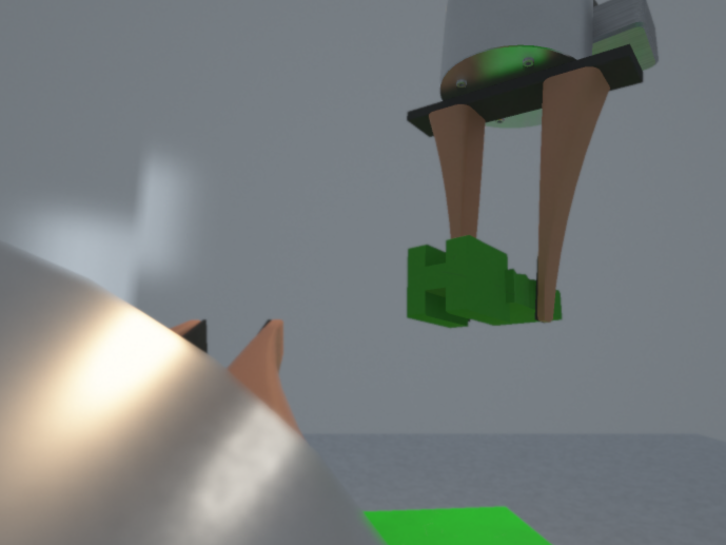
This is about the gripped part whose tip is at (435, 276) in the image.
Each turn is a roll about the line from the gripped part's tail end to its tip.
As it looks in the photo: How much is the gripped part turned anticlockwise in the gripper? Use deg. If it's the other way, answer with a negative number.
6
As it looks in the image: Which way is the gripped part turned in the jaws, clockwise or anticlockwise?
anticlockwise
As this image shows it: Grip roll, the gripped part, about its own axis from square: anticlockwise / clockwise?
anticlockwise
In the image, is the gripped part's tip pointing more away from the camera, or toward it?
toward
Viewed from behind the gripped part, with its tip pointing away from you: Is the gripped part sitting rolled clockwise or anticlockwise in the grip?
clockwise
